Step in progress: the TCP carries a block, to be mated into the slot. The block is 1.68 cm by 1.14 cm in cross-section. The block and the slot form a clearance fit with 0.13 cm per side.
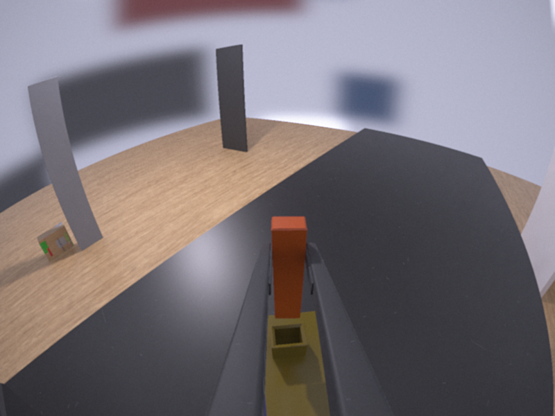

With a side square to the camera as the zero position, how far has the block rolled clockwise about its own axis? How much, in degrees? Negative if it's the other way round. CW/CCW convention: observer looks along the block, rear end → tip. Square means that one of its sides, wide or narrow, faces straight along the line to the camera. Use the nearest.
-2

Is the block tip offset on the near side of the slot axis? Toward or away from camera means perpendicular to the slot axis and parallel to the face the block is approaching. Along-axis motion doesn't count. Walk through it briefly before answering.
Tip at (287, 312), slot at (288, 334)
Gap along the axis ≈ 18.2 mm
Pushed straight in, it lands at (287, 325)
Its miss has a component of 8.9 px to the far side
Scale that way ≈ 1.13 px/mm
Offset = 8.9 / 1.13 = 7.9 mm
Final answer: No

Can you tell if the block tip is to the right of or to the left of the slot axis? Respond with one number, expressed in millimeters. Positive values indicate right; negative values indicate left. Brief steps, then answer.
Tip at (287, 312), slot at (288, 334)
Gap along the axis ≈ 18.2 mm
Pushed straight in, it lands at (287, 325)
Its miss has a component of 1.6 px left
Scale that way ≈ 1.37 px/mm
Offset = 1.6 / 1.37 = 1.2 mm
Final answer: -1.2

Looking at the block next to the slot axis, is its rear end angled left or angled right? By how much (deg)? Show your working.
Tip at (287, 312)
50 mm back along its center line: (288, 260)
If it were straight, that would be at (288, 260)
The difference has a component of 0.0 px left
At about 1.82 px/mm, that's 0.0 / 1.82 = 0.0 mm
Its rear end leans asin(0.0 / 50) = 0° that way
Final answer: 0 deg

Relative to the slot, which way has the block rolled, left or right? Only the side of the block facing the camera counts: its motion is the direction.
Left
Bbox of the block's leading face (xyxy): [276, 306, 298, 318]
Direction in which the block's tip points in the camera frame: [0.01, 0.85, 0.53]
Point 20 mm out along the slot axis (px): (288, 320)
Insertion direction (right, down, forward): [0.01, 0.85, 0.53]
